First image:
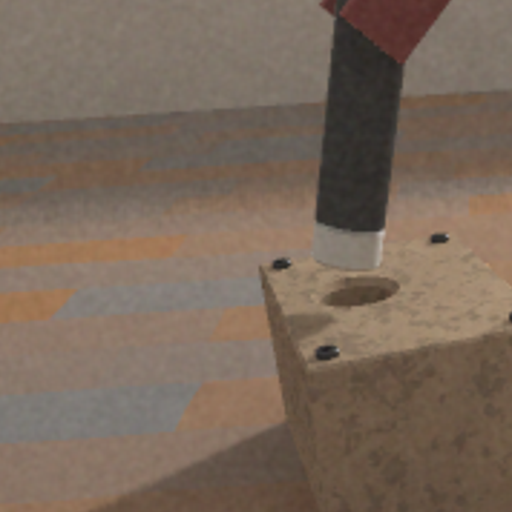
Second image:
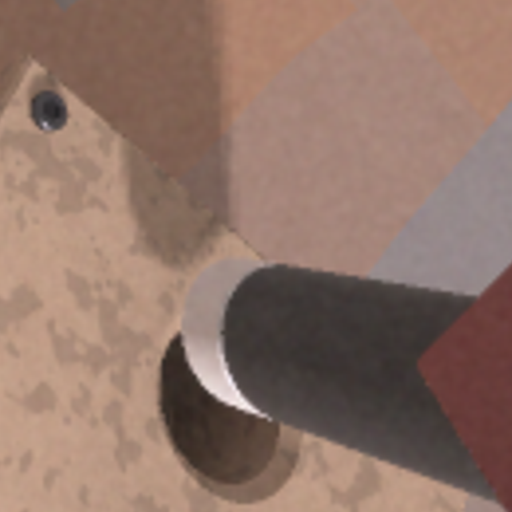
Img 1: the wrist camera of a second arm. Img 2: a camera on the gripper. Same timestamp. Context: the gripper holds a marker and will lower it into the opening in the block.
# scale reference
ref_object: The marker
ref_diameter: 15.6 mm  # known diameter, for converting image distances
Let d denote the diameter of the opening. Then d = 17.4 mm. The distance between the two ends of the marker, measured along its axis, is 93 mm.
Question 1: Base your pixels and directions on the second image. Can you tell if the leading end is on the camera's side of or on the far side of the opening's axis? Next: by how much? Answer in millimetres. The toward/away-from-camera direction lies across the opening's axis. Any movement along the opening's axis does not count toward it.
camera's side, 4 mm

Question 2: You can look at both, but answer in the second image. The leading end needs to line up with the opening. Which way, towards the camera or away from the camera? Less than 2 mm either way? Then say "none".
away

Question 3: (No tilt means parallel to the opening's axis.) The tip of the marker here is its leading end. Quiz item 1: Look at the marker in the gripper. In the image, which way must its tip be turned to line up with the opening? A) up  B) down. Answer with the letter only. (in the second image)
B

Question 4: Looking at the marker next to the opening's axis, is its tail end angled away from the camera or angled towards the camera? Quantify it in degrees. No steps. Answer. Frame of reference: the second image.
towards, 8.7°

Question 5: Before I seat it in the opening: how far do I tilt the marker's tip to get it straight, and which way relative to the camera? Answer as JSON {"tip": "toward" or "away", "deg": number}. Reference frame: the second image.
{"tip": "toward", "deg": 8.7}

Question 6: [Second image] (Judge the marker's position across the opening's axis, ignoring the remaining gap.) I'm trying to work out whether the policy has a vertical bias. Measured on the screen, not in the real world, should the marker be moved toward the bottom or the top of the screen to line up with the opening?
Bottom

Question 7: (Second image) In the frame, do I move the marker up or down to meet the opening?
down

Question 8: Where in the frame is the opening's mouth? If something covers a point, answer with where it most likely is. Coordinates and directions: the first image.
(355, 291)

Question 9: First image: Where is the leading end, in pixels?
(345, 263)

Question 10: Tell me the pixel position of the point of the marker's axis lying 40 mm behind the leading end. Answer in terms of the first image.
(365, 82)

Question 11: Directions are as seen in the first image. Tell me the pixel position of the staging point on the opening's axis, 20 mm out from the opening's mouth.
(343, 209)

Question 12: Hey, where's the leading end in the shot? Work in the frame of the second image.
(238, 329)

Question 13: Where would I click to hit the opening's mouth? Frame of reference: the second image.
(229, 399)

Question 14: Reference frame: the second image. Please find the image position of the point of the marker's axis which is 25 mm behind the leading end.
(382, 368)

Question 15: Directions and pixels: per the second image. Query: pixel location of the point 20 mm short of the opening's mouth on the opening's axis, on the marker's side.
(348, 391)

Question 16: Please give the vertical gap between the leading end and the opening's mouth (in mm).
10 mm

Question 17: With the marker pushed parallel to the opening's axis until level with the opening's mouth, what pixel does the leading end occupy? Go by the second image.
(188, 337)

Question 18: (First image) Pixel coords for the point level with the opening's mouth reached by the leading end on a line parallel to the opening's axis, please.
(351, 303)
